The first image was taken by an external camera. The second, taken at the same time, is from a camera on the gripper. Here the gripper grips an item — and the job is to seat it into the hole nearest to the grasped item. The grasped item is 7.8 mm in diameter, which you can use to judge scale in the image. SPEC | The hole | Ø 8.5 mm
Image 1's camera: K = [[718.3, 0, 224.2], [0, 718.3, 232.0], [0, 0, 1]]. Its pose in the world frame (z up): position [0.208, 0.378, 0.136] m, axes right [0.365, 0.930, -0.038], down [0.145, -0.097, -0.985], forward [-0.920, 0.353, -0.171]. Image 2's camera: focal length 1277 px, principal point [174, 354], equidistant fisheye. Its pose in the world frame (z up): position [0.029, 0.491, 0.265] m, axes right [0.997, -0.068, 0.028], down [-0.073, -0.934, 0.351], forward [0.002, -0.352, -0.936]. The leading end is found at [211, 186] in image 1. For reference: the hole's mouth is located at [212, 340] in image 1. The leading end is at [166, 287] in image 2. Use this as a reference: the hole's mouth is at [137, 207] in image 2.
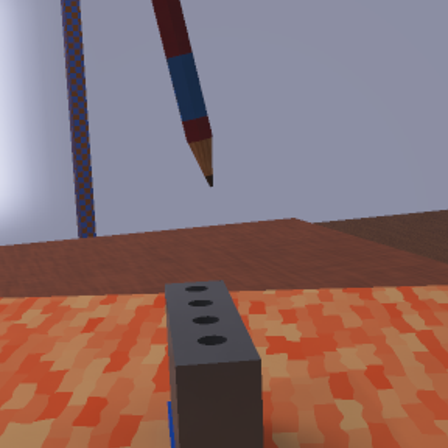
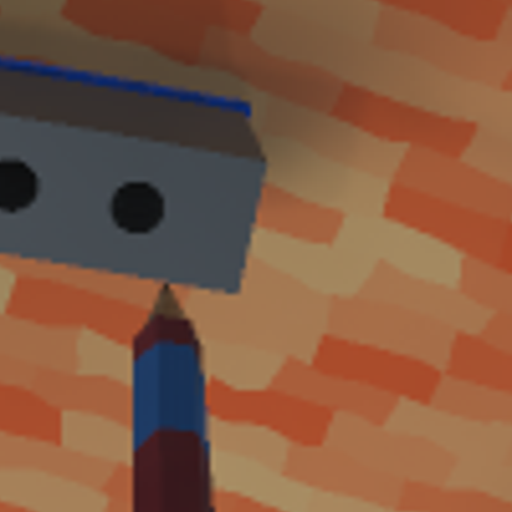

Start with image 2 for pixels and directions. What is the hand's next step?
Tilt the item's back end 12° up in the image, pivoting on its leading end. Shift the item 0.35 cm left and 0.06 cm down in the image. Then push it straight in.
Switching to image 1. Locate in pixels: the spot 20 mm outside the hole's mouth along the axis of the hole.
[209, 270]
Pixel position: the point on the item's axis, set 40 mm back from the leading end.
[174, 35]
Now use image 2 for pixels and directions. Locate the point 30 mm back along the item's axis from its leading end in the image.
[171, 429]
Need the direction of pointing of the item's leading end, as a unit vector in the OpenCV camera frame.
[-0.02, -0.53, 0.85]
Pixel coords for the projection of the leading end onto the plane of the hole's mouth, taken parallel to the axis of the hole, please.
[159, 203]
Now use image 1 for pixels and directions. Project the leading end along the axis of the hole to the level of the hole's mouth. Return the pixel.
[217, 343]
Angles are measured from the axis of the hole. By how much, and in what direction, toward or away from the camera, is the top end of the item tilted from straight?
3° toward the camera
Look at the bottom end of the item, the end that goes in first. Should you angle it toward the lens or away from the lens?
toward
